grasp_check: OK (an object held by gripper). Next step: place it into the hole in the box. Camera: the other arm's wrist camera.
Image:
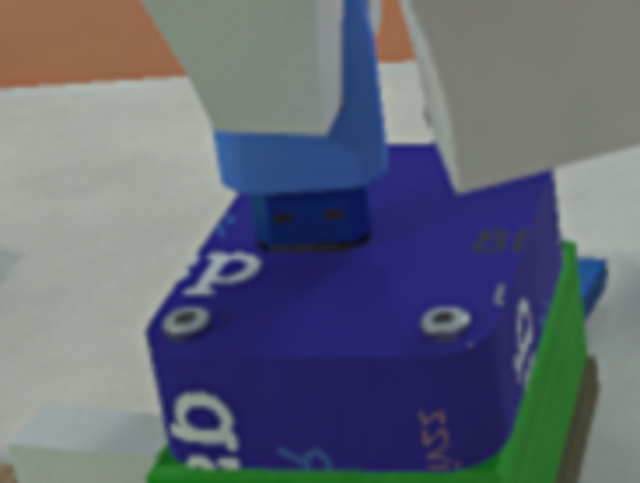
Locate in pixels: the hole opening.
[311, 242]

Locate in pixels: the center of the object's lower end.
[314, 235]

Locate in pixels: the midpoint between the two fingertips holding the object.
[302, 83]

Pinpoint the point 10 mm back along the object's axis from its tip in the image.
[304, 165]

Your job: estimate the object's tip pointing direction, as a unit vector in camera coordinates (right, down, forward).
[0.07, 0.88, 0.47]

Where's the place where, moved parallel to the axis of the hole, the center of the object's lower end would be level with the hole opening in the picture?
[316, 247]

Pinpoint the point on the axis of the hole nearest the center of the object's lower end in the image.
[309, 229]

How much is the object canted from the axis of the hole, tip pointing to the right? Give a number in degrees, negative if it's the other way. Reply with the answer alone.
-1

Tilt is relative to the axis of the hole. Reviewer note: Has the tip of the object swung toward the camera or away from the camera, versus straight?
The tip has swung 7° away from the camera.

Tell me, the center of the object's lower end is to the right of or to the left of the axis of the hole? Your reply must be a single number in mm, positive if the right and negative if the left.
+0.5

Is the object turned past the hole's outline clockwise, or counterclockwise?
counterclockwise

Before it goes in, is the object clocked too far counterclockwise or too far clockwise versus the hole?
counterclockwise
